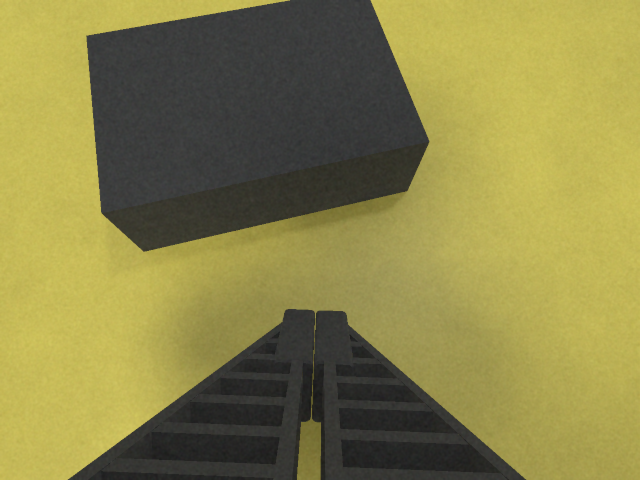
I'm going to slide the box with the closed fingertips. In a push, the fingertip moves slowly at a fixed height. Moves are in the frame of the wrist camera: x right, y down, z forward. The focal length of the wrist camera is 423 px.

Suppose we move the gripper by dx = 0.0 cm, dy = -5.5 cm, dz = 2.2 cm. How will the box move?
It slides, and turns counterclockwise by about 15° (seen from above).
